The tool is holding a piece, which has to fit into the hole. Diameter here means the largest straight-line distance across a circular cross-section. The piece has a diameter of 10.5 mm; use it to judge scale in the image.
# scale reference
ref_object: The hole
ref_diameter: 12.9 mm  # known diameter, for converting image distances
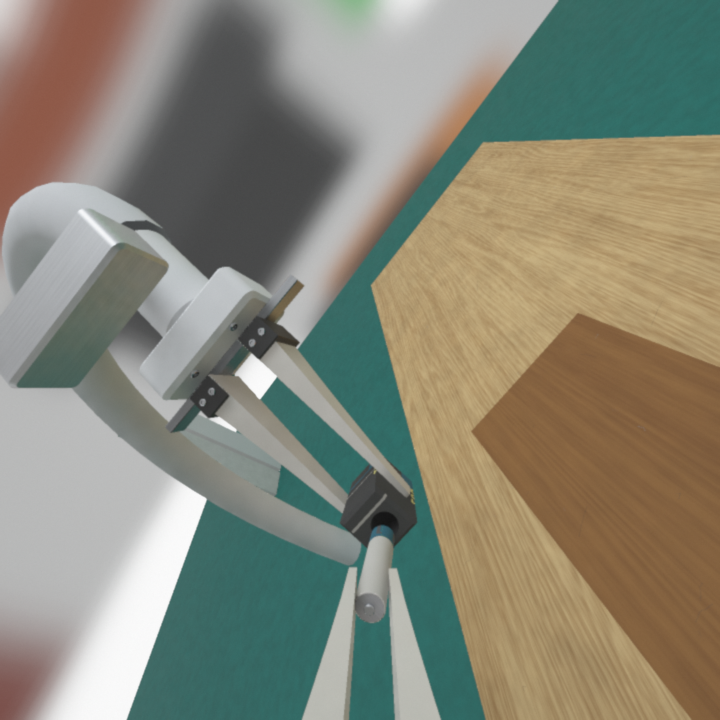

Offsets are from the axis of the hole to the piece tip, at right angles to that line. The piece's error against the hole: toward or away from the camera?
Away
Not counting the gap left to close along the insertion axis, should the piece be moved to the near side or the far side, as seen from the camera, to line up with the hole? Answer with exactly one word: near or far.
near
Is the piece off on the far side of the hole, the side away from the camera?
Yes
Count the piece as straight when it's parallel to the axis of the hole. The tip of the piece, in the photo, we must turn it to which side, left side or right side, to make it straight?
left
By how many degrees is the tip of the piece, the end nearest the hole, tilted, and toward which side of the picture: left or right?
4° to the right
